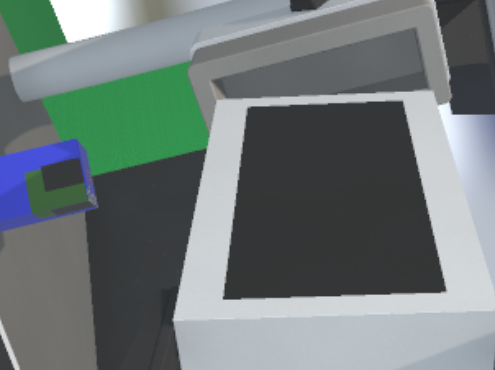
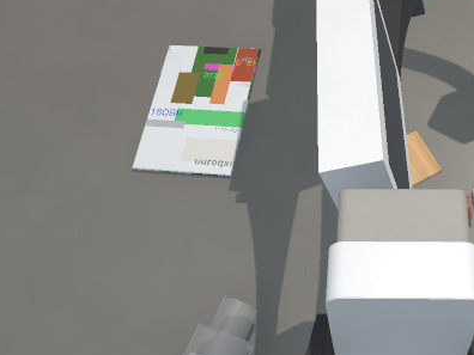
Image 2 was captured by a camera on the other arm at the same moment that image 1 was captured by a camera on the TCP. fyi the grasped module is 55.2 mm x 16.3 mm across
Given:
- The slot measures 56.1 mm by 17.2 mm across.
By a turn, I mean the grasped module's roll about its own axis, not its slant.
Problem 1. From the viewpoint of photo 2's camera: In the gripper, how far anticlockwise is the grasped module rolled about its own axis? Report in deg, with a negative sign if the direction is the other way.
-3
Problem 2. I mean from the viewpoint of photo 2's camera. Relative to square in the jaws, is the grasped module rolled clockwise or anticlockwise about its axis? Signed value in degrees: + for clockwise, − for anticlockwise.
+3
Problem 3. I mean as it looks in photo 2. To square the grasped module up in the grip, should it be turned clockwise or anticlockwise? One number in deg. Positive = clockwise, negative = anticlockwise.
-3
